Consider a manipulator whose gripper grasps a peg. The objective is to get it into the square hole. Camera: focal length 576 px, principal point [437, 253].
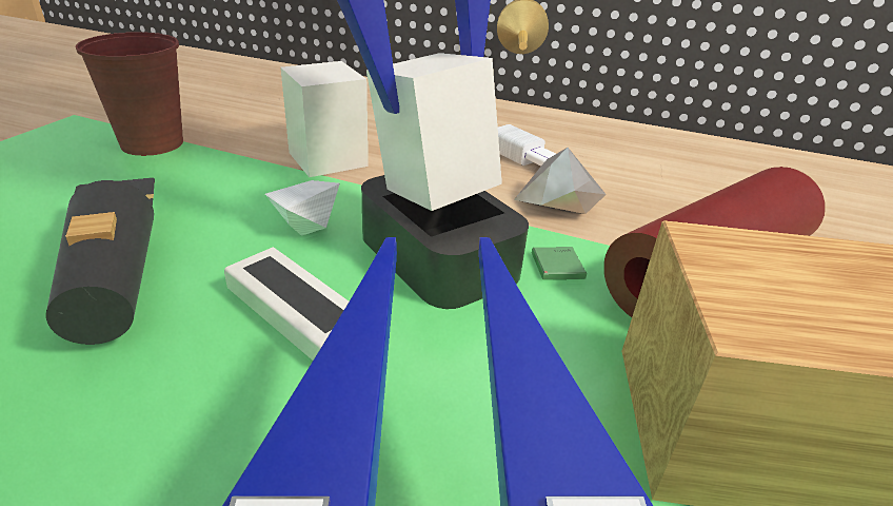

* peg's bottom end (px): [443, 186]
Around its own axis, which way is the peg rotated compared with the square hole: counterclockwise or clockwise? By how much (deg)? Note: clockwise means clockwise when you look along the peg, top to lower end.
0°
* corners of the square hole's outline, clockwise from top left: [382, 196], [453, 177], [505, 213], [430, 236]
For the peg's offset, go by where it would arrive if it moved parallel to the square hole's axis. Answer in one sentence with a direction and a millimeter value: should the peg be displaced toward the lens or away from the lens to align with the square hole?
It should be displaced 3.2 mm toward the lens.
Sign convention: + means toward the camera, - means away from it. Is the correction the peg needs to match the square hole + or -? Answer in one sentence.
The correction is +.
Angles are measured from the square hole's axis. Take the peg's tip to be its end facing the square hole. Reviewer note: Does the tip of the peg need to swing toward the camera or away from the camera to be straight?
The tip needs to swing 6° away from the camera.
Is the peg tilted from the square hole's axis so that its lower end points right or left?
right
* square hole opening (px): [442, 204]
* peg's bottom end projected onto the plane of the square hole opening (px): [442, 200]
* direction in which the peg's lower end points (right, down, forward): [0.12, 0.88, 0.46]
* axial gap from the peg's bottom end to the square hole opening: 6.9 mm
